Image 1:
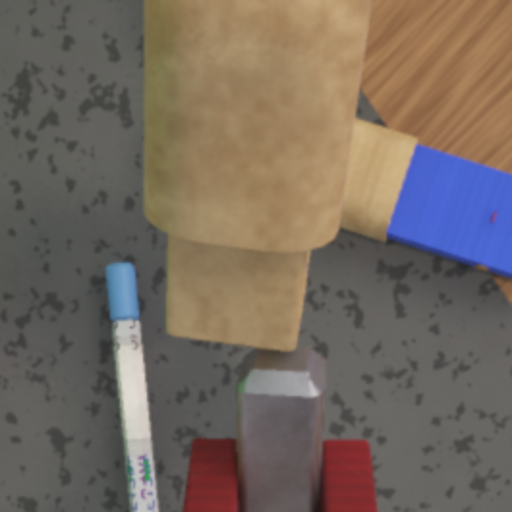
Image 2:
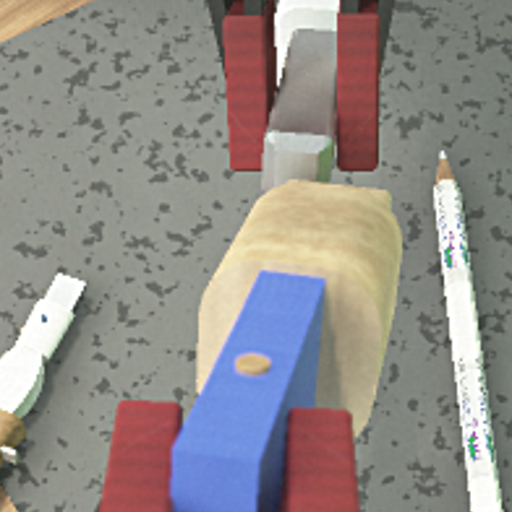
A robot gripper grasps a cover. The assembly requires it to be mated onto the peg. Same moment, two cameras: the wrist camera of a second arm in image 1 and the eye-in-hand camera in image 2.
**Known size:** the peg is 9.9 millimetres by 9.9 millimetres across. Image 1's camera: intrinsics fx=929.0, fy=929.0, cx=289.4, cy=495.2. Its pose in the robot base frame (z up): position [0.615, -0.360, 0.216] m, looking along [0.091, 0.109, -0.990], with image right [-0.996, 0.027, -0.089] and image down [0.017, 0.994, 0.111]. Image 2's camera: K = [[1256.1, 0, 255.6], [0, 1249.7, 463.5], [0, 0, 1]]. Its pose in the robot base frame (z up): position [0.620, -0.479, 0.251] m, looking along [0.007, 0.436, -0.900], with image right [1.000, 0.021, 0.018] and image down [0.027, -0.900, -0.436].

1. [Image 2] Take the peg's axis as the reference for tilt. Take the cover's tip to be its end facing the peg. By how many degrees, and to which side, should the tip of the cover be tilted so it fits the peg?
5° to the left

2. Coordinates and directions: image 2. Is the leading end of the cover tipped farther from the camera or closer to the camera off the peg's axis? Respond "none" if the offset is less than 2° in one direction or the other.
Farther

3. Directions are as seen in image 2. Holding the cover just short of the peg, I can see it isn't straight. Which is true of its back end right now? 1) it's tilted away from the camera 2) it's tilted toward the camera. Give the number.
2

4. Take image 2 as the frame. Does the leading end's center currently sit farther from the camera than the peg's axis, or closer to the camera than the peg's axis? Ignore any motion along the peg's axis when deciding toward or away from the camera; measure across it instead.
Farther

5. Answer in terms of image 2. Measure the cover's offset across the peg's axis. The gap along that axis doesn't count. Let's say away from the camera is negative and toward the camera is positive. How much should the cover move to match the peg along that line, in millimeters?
+8.2 mm
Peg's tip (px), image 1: [282, 358]
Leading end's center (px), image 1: [238, 313]
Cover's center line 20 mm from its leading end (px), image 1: [250, 149]
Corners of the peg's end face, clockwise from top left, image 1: [257, 343], [312, 346], [308, 373], [250, 370]
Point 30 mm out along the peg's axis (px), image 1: [286, 78]
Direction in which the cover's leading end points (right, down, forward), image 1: [-0.10, 0.76, 0.64]
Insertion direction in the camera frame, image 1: [-0.02, 0.81, 0.59]
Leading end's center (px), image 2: [334, 234]
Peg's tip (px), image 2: [295, 171]
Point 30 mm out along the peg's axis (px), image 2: [279, 261]
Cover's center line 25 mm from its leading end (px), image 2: [308, 301]
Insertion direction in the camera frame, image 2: [0.09, -0.56, 0.82]
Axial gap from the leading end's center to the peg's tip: 1.2 mm
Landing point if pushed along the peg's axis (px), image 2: [334, 231]
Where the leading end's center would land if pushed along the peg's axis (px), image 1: [238, 322]

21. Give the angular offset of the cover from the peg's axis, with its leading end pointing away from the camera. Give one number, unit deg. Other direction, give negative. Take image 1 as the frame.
+4

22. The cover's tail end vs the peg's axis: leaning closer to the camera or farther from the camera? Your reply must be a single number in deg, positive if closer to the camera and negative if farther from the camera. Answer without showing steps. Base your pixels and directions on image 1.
+4
